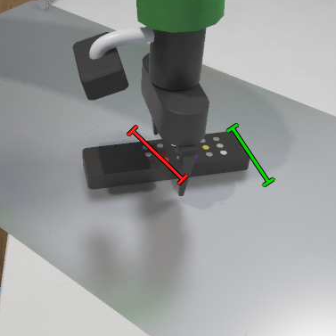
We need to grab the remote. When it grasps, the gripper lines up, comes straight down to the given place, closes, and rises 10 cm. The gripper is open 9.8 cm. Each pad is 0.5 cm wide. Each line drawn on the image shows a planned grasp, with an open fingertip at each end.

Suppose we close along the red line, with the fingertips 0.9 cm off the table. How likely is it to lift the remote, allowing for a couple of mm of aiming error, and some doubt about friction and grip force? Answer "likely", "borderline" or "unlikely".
likely
